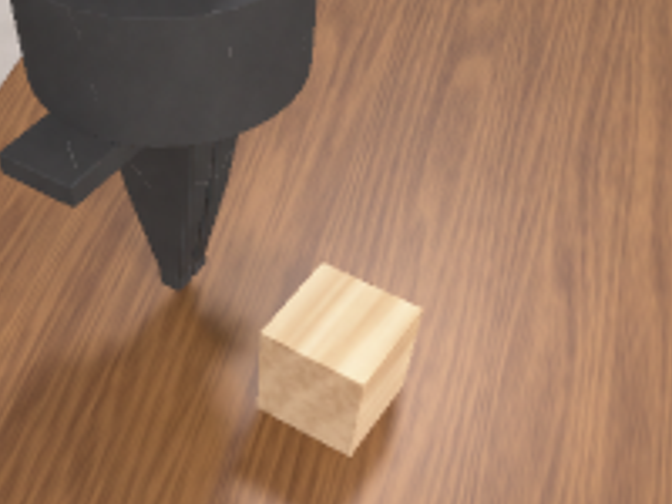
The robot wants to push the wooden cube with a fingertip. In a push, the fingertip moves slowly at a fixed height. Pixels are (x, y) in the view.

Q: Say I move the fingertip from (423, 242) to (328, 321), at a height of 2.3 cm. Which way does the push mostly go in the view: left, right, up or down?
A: left

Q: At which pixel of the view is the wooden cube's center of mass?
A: (336, 360)

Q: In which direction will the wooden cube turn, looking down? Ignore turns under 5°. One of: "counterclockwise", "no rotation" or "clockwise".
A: counterclockwise
